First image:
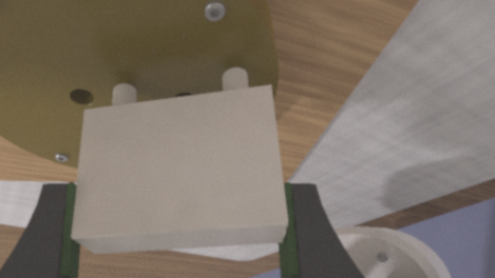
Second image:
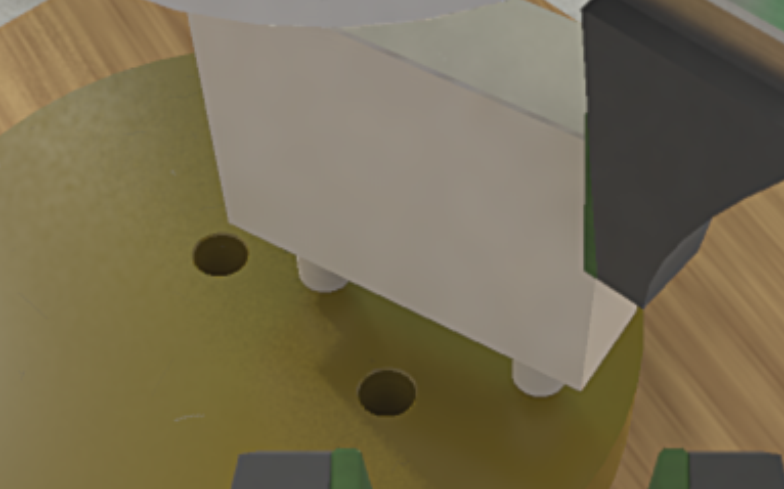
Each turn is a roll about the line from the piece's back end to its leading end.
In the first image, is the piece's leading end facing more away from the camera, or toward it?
away
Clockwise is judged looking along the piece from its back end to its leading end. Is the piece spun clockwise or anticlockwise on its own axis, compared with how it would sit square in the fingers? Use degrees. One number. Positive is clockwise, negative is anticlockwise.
-11
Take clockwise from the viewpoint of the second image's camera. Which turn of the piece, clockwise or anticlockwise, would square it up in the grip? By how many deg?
clockwise, 11°
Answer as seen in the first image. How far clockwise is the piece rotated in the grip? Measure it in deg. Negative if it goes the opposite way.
-11
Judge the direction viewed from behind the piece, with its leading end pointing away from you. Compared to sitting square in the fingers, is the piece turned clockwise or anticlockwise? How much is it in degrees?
anticlockwise, 11°
